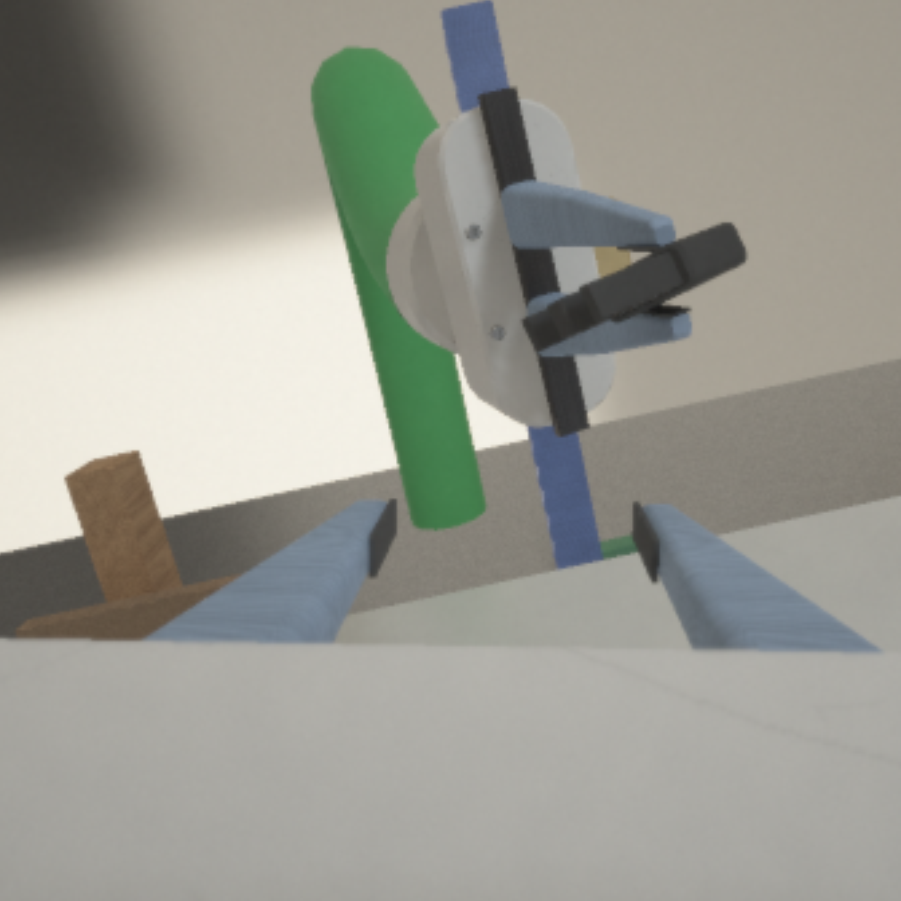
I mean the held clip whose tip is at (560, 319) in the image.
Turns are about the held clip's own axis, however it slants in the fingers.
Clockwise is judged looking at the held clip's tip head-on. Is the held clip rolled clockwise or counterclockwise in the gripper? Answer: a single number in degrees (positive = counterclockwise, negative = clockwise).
+17
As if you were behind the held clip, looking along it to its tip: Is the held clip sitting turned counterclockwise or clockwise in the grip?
Clockwise
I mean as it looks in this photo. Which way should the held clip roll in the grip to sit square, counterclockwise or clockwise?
Clockwise
